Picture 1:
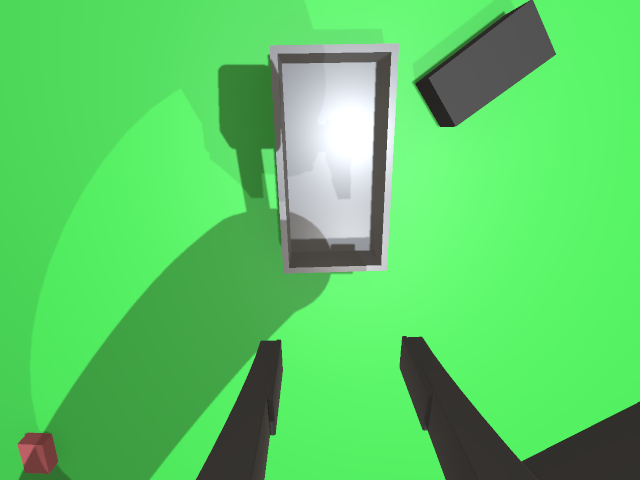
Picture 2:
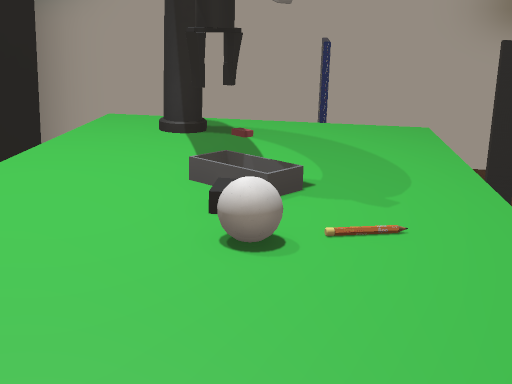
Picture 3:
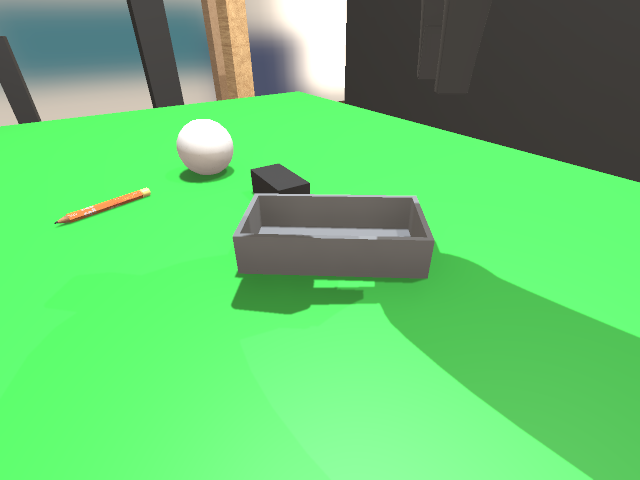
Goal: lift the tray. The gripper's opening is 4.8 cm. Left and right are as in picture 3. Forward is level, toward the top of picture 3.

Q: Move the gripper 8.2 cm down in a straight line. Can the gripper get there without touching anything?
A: Yes
